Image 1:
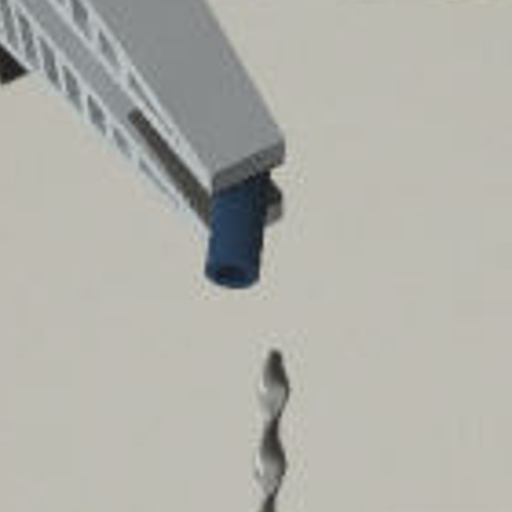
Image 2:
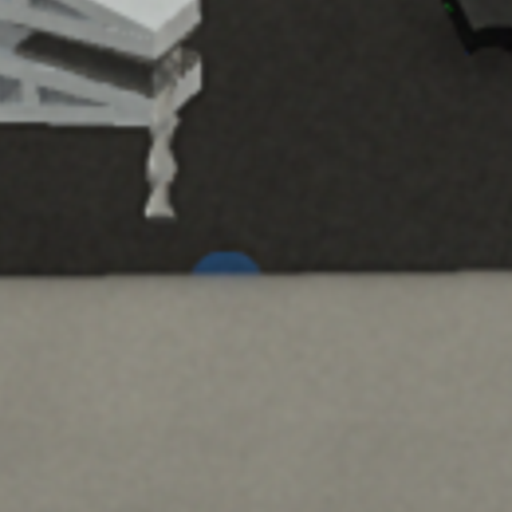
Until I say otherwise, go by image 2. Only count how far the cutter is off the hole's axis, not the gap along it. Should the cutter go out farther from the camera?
No
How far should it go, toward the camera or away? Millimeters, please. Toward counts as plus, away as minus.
+7 mm
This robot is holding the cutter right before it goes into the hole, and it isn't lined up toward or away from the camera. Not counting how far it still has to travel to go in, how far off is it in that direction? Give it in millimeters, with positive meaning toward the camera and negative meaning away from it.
-7 mm
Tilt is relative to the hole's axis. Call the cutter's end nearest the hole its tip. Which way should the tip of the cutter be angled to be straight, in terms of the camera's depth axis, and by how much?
Away from the camera, 2°
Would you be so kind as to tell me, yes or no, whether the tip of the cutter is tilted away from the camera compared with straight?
No
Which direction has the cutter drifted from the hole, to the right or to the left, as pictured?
It has drifted to the left.
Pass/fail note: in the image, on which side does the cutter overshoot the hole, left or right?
Left
